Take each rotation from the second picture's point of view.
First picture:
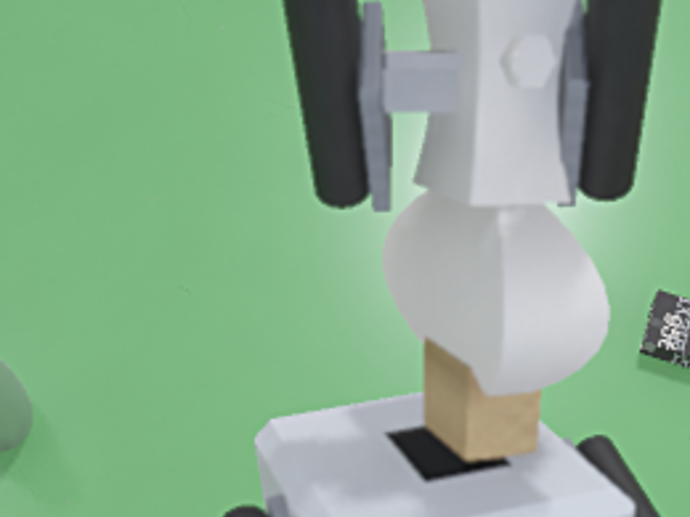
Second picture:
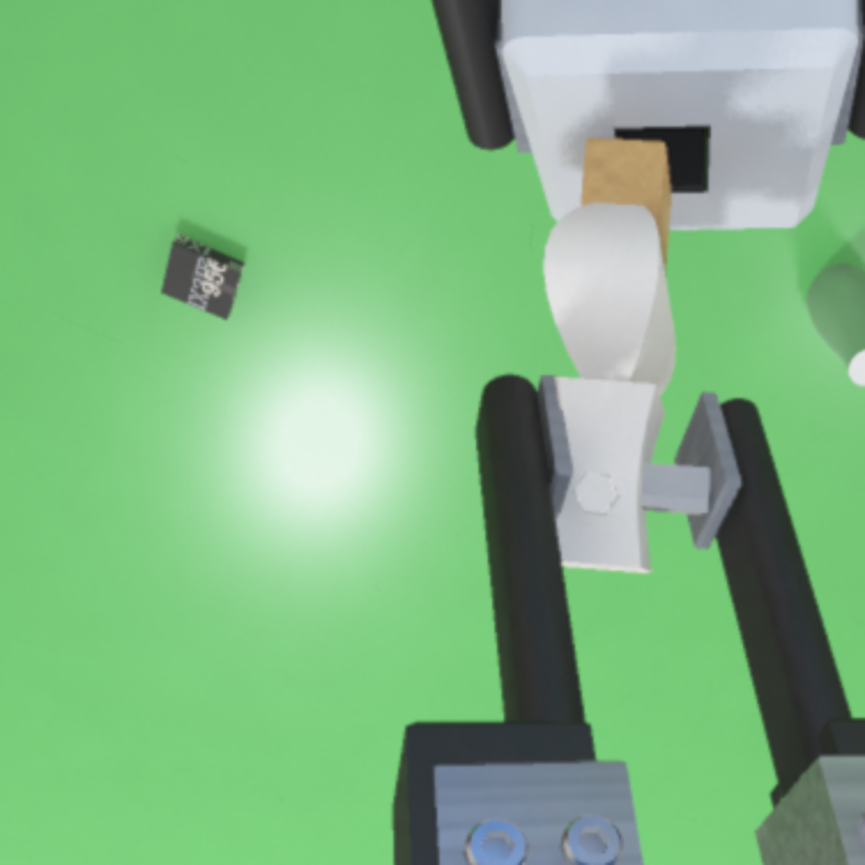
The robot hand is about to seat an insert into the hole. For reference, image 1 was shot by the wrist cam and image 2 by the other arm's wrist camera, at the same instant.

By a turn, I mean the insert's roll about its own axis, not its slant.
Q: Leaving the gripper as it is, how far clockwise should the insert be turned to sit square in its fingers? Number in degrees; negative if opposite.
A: 22.4
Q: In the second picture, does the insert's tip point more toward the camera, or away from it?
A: Away
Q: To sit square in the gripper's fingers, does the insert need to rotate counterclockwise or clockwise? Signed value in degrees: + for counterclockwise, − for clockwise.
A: -22.4
